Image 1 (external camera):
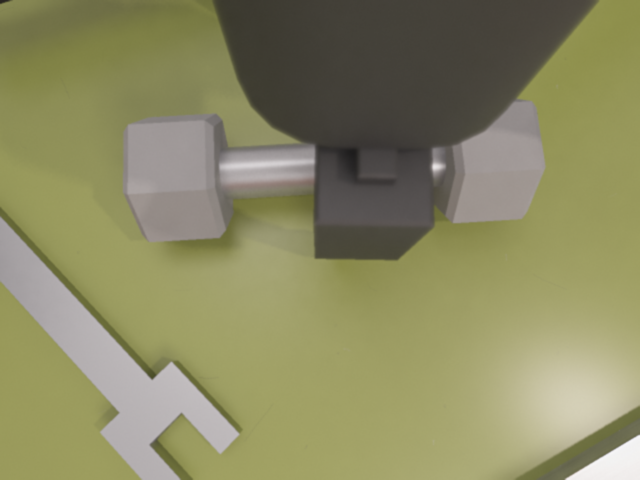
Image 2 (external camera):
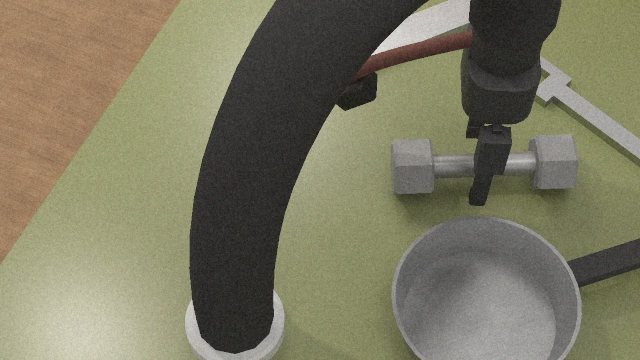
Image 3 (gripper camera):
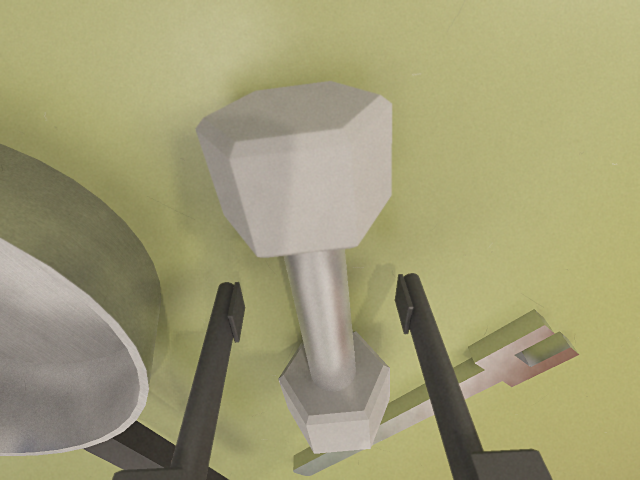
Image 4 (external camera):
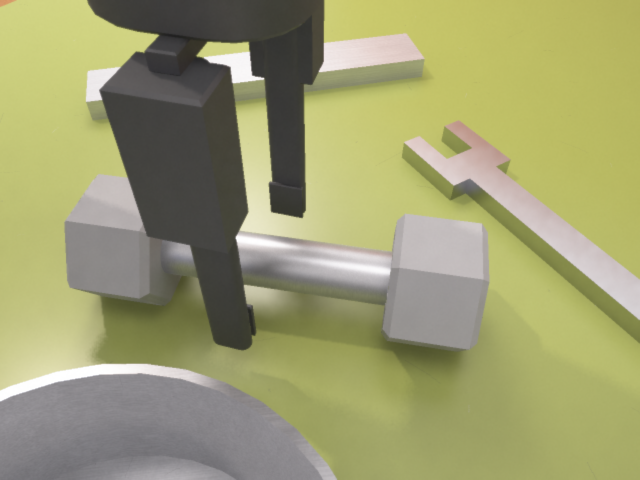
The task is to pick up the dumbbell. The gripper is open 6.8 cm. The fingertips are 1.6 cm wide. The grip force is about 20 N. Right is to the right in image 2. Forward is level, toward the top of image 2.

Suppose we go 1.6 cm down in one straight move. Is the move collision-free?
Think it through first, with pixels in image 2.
Path of the gripper's tip: [475, 167] to [473, 176]
Height above the table: 2.2 cm to 0.6 cm
Nothing is in the way.
Answer: Yes.
